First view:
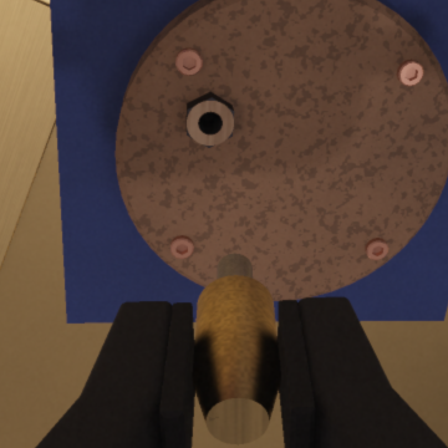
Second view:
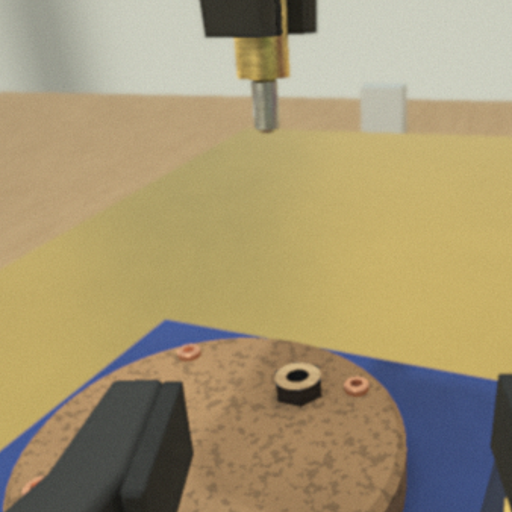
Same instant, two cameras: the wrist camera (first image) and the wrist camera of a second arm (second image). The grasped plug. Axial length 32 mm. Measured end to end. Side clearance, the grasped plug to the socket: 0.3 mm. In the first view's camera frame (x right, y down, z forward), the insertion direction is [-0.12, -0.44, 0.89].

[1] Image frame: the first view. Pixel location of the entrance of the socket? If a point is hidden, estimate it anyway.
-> (210, 123)

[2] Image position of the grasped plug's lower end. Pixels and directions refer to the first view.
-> (234, 265)

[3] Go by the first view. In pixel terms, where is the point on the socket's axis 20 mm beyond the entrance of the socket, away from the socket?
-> (216, 154)

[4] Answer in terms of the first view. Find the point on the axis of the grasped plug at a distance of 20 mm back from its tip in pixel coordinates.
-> (236, 349)

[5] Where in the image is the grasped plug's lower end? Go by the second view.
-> (267, 131)

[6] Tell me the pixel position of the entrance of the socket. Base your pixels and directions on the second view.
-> (297, 375)

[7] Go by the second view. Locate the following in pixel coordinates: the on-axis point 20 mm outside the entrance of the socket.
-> (291, 307)

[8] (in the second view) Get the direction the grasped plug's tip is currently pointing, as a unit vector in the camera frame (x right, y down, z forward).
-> [0.02, 0.93, 0.37]

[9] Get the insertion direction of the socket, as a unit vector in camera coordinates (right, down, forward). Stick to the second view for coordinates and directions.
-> [0.04, 0.90, 0.44]

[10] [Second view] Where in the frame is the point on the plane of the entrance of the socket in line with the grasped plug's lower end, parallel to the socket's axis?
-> (291, 374)

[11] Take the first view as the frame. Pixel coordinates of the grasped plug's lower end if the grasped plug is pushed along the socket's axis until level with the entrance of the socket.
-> (210, 129)

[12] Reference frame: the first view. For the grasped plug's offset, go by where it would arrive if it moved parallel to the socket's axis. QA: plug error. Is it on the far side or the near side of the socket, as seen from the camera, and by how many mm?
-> Far side, 1.5 mm

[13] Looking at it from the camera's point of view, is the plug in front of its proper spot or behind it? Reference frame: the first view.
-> behind

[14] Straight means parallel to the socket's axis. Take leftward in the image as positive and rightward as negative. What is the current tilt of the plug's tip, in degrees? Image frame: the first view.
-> -5°

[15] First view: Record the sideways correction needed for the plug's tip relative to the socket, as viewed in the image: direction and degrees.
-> Left, 5°
